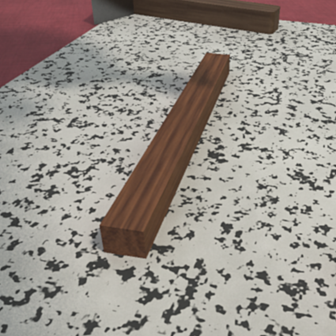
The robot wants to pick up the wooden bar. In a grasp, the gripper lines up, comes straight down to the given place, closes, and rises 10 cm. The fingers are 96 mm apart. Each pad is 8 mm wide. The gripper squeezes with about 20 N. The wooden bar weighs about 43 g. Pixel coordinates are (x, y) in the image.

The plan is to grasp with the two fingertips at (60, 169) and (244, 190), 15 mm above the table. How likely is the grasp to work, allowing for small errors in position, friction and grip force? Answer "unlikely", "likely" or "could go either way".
could go either way
